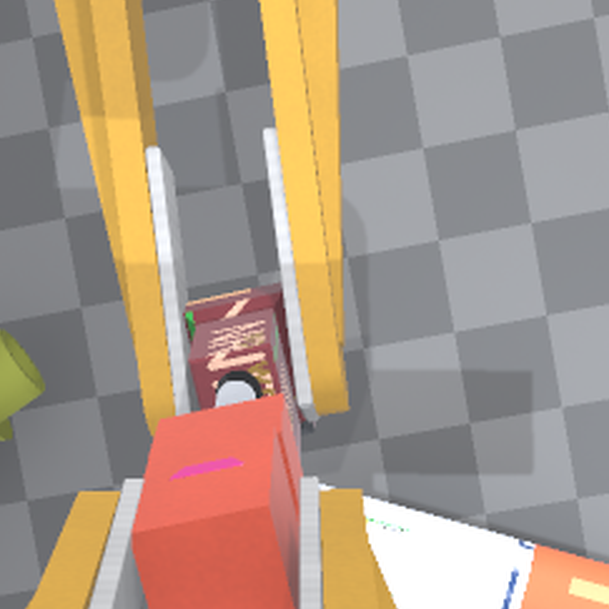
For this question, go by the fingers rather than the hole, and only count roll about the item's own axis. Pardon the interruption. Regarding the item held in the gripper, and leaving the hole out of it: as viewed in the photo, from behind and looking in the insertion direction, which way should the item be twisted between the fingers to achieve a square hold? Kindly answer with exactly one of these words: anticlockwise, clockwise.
clockwise
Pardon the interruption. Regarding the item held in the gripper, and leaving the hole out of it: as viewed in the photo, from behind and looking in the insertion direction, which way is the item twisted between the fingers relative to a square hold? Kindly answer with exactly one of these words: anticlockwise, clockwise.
anticlockwise
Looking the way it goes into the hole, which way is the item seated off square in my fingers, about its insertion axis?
Counterclockwise
